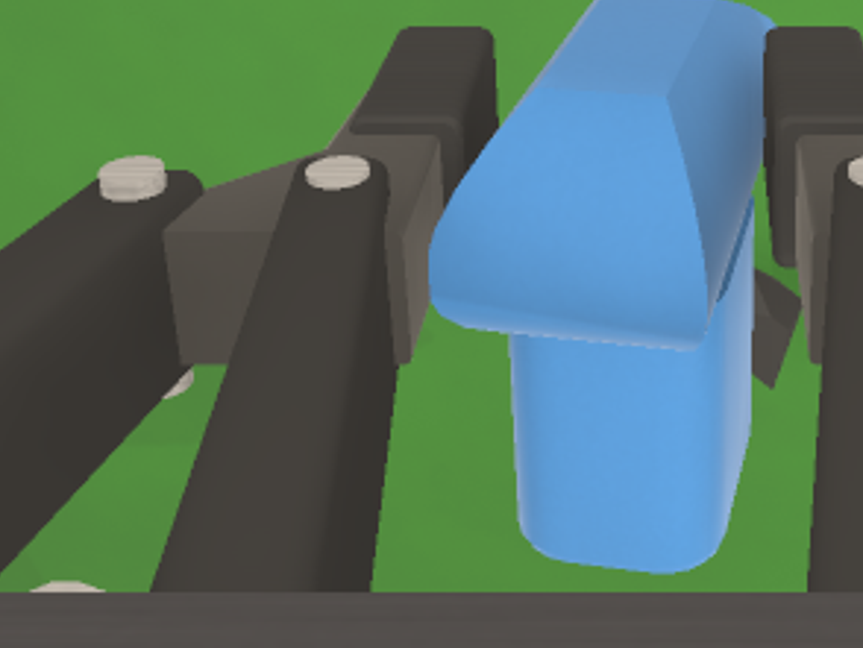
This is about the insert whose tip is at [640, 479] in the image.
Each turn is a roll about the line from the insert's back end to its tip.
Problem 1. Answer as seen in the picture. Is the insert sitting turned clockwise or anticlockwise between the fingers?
clockwise
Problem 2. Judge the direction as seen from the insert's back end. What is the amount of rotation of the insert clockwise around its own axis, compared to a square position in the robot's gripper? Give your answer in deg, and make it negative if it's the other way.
10
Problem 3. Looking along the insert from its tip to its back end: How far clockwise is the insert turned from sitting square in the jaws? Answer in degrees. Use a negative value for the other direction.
-10
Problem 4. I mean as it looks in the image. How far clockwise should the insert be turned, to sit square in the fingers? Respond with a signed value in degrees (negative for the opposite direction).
-10
